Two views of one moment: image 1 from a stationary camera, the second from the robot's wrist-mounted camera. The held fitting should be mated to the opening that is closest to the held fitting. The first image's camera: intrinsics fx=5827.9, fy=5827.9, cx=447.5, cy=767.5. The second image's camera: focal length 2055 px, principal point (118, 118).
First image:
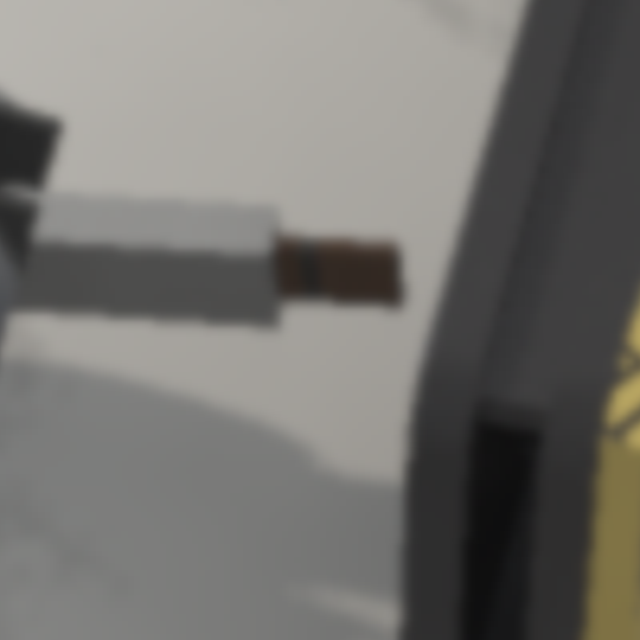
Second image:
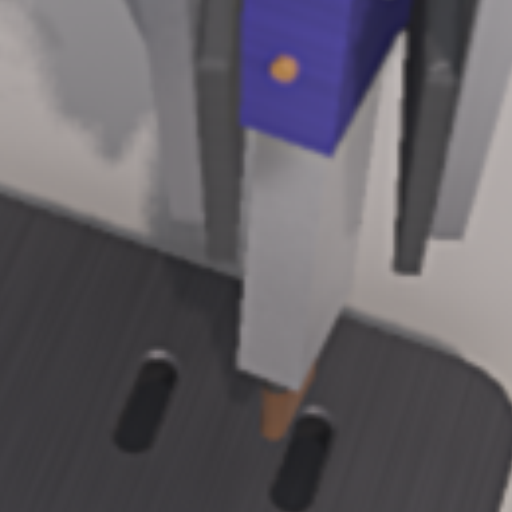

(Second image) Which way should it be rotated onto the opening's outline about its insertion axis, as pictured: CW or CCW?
CCW
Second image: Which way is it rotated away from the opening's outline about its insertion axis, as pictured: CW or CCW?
CW
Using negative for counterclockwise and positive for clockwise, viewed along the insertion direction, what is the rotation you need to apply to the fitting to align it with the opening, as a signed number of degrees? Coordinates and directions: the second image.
-6°
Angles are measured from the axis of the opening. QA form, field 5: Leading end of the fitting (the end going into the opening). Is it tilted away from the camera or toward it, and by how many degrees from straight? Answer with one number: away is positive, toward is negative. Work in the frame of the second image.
-5°
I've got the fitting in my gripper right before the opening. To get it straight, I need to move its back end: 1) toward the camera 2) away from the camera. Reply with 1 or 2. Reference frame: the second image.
1
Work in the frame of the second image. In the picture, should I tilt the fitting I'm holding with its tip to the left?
Yes
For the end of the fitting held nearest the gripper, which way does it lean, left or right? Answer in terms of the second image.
left
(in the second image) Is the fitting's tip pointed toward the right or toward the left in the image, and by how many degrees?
Toward the right, 5°
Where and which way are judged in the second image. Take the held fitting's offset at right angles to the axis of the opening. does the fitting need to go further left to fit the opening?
no
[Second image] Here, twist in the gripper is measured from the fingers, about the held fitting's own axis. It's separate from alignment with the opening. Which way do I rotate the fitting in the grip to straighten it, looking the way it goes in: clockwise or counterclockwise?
counterclockwise
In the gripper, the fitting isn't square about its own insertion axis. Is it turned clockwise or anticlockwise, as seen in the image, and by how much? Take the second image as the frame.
clockwise, 20°
